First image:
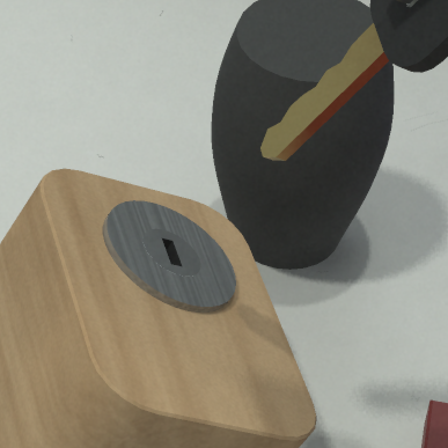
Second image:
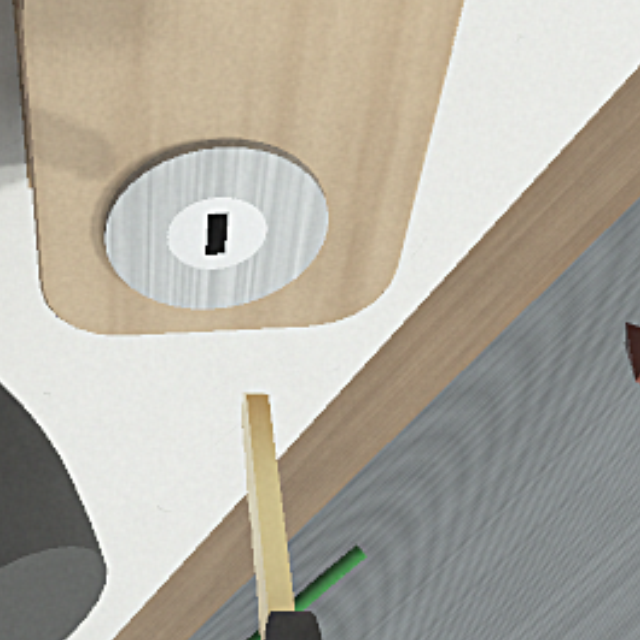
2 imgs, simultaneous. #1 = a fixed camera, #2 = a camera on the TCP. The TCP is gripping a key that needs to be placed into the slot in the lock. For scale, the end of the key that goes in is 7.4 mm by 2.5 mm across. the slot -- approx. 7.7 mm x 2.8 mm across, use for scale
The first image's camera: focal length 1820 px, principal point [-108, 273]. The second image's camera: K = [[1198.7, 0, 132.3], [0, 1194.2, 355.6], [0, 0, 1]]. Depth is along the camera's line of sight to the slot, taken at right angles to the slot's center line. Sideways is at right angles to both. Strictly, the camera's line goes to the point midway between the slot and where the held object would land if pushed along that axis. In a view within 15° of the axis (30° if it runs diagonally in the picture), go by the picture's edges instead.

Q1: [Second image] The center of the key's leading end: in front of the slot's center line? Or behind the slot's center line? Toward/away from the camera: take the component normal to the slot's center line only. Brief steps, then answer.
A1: The second image: tip at [253, 399], slot at [216, 234]
The first image: tip at [266, 154], slot at [171, 252]
Let g be the gap along the axis, d the offset away from the second image's camera, and s the offset to the right in the second image
s ≈ 1.1 mm
In the second image it looks 19.1 mm out along the axis: 0.71 g + 0.71 d = 19.1
In the first image it looks 3.5 mm across the axis (right is positive): -0.74 d - 0.67 s = 3.5
Solving: g = 32.6 mm, d = -5.7 mm
=> in front

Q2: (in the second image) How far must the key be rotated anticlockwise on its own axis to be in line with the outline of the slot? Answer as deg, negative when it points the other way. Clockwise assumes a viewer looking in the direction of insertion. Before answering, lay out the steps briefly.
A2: Across its tip, its midline runs from [242, 399] to [264, 399]
Matched to the slot, that would run from [242, 399] to [264, 399]
So it's rolled about 0°
=> 0

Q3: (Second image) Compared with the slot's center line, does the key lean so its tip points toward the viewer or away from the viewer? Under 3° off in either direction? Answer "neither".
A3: away

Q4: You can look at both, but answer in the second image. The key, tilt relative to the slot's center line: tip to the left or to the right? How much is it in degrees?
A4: right, 3°
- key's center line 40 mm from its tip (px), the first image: [408, 14]
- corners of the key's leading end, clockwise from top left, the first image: [260, 148], [270, 151], [272, 160], [262, 156]
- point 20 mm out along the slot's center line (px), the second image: [235, 346]
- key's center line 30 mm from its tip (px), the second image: [276, 621]
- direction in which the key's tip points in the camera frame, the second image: [0.00, -0.67, 0.74]
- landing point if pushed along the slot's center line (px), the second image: [219, 201]
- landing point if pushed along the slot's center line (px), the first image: [179, 272]
